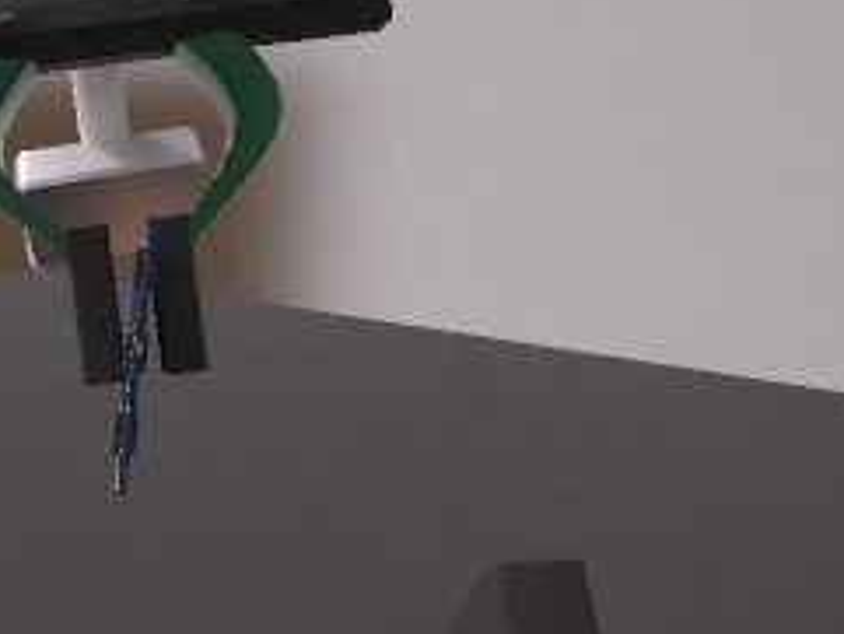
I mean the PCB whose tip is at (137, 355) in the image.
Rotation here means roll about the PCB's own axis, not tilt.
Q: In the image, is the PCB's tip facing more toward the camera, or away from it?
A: Toward
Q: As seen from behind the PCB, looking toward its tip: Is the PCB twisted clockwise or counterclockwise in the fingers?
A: Counterclockwise
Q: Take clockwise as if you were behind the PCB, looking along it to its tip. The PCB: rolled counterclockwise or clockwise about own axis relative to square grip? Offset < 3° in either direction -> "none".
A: Counterclockwise
